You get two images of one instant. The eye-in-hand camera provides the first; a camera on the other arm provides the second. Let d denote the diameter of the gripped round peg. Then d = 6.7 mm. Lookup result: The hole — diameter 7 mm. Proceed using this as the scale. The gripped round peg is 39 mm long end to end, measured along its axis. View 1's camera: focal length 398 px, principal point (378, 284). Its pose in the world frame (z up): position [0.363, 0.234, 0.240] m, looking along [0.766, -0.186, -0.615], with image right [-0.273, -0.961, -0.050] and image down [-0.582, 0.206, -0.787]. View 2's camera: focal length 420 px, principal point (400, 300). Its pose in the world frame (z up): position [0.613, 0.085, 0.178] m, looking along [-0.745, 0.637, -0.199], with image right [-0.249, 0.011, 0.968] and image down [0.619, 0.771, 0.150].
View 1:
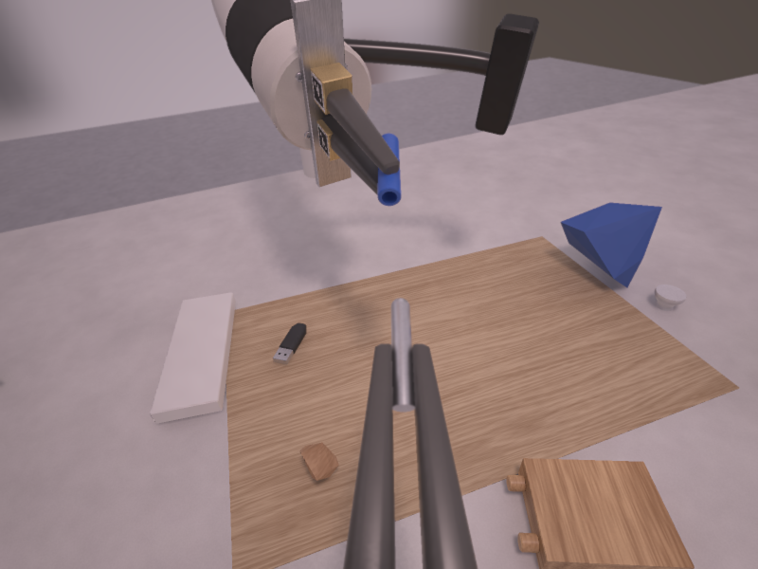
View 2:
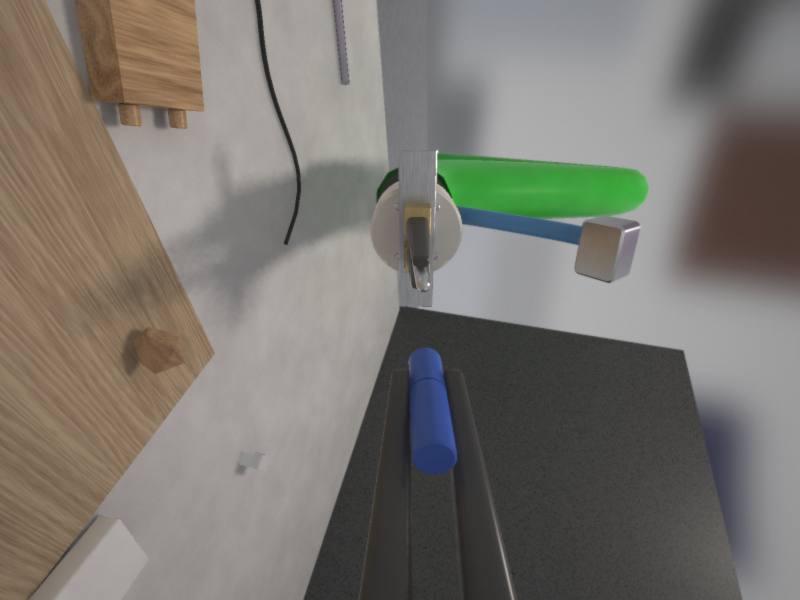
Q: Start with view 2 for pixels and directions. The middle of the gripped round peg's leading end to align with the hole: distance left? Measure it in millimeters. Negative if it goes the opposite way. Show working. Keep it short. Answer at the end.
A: Tip at (423, 287), hole at (424, 360)
Gap along the axis ≈ 58.1 mm
Pushed straight in, it lands at (433, 353)
Its miss has a component of 9.5 px right
Scale that way ≈ 3.06 px/mm
Offset = 9.5 / 3.06 = 3.1 mm
Answer: 3.1
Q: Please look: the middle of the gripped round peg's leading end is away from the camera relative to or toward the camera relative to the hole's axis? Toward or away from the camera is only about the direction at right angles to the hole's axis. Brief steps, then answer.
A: View 2: tip at (423, 287), hole at (424, 360)
View 1: tip at (400, 299), hole at (389, 197)
Let g be the gap along the axis, d the offset away from view 2's camera, and s the offset to the right in view 2
s ≈ 3.1 mm
In view 2 it looks 32.8 mm out along the axis: 0.52 g - 0.85 d + 0.02 s = 32.8
In view 1 it looks 3.1 mm across the axis (right is positive): -0.98 d + 0.18 s = 3.1
Solving: g = 58.7 mm, d = -2.6 mm
Answer: Toward
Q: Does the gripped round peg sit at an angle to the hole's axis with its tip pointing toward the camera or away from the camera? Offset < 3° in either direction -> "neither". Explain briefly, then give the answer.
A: Tip at (423, 287)
20 mm back along its center line: (420, 272)
If it were straight, that would be at (421, 272)
The difference has a component of 0.2 px toward the camera
At about 1.9 px/mm, that's 0.2 / 1.9 = 0.1 mm
Its tail end leans asin(0.1 / 20) = 0° that way
Answer: neither
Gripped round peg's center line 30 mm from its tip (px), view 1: (402, 380)
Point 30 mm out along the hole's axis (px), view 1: (390, 246)
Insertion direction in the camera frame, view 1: [0.00, -0.79, 0.62]
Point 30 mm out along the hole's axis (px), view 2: (420, 320)
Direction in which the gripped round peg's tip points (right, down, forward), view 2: [0.03, 0.39, -0.92]
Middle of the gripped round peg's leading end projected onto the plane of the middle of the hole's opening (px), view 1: (396, 192)
